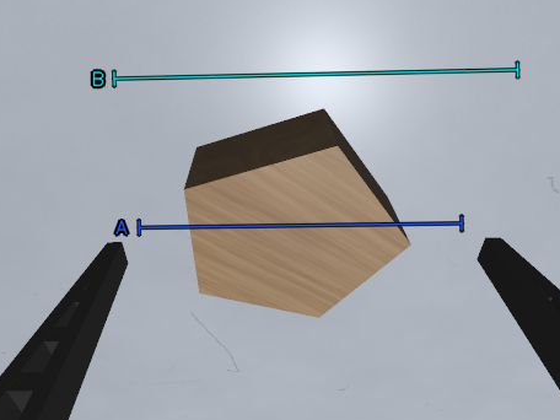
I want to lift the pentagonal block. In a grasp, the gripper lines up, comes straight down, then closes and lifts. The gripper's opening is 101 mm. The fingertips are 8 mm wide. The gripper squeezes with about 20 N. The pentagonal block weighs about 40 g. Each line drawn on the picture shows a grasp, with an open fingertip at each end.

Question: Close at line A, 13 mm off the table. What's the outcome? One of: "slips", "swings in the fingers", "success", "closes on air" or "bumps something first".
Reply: success
